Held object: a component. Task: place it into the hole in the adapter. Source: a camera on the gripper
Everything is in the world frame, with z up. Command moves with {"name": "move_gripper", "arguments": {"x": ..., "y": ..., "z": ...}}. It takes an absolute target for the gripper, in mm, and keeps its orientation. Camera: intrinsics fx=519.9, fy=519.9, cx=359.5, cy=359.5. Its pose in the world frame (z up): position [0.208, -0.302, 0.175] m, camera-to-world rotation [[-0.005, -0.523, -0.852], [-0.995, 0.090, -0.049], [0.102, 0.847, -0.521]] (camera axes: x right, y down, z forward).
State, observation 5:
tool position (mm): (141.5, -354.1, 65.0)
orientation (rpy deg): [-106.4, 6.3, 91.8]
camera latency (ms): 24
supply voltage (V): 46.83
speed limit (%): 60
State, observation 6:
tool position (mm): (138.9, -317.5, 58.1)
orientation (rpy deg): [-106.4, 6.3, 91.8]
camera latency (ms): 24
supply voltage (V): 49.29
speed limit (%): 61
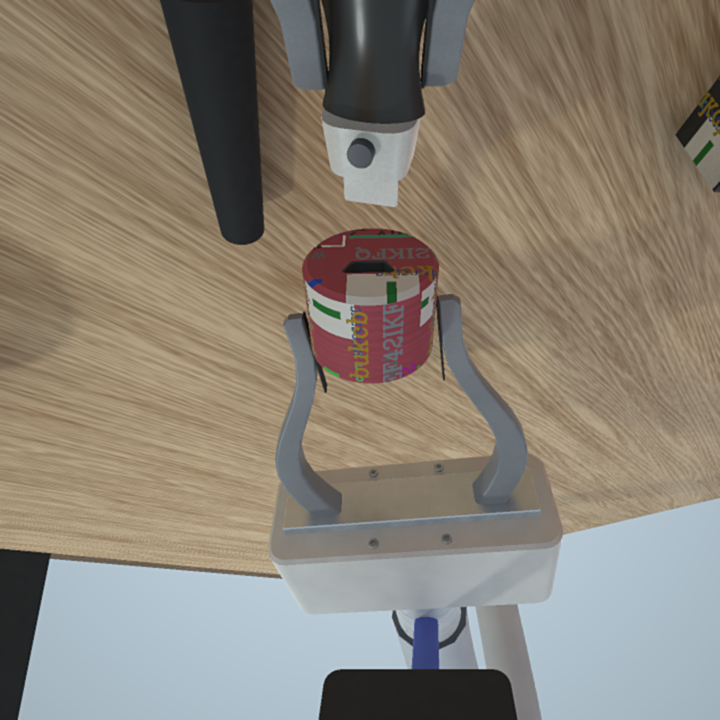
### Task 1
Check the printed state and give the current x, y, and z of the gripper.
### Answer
(138.9, -317.5, 58.1)

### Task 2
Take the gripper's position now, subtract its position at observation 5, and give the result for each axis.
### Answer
(-2.6, 36.6, -6.9)

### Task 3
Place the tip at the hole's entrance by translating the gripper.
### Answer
{"name": "move_gripper", "arguments": {"x": 116.6, "y": -316.1, "z": 62.7}}

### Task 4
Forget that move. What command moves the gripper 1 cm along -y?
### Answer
{"name": "move_gripper", "arguments": {"x": 138.9, "y": -327.5, "z": 58.1}}
